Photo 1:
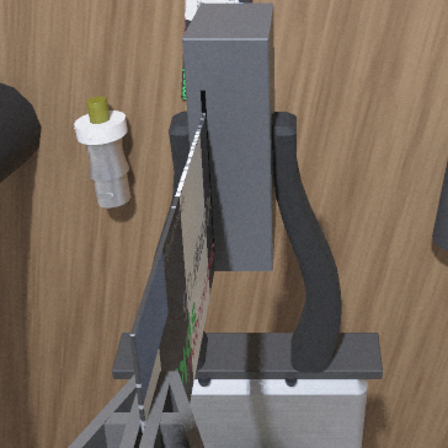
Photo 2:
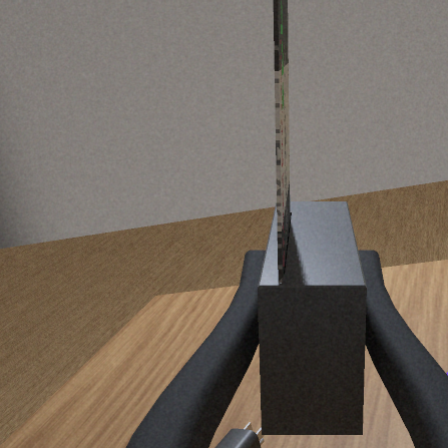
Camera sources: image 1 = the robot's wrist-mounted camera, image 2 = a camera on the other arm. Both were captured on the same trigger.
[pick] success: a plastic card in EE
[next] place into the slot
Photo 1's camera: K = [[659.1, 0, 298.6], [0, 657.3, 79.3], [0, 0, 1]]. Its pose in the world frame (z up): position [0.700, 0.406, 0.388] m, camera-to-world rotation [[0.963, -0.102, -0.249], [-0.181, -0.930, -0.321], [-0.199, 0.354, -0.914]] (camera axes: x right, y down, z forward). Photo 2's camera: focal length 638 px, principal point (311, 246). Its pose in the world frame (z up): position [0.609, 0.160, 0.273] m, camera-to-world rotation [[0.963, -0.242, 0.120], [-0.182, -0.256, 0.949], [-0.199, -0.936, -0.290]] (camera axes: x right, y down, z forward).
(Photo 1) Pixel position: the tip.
(208, 195)
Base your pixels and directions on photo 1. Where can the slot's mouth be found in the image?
(207, 175)
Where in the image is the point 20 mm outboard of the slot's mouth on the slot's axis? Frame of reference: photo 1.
(198, 213)
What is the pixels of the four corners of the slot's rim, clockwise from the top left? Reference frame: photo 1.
(200, 93), (205, 93), (214, 250), (209, 250)
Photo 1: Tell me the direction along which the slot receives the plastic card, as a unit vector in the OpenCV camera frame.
[0.00, -0.37, 0.93]
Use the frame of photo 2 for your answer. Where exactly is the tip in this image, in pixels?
(285, 245)
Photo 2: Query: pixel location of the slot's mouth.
(286, 238)
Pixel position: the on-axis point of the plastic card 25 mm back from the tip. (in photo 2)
(283, 147)
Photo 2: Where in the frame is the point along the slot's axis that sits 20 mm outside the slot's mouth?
(285, 163)
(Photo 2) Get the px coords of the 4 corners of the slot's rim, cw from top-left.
(286, 213), (291, 213), (284, 272), (278, 272)
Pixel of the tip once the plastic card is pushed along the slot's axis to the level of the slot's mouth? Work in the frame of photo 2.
(285, 246)
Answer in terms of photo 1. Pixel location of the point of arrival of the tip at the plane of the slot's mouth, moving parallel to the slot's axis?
(209, 195)
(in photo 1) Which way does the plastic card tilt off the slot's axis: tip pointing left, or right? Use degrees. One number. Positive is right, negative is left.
0
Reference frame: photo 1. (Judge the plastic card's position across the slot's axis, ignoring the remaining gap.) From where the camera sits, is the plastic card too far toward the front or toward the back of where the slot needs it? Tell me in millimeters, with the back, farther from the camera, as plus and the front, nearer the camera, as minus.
+6.5 mm
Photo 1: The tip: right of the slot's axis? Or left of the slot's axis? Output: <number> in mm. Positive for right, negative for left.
1.7
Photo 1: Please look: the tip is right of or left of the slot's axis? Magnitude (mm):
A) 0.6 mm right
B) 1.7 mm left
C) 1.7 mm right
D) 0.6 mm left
C
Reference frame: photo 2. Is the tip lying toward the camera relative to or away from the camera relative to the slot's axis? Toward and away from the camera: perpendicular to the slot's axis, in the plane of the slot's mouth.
Toward
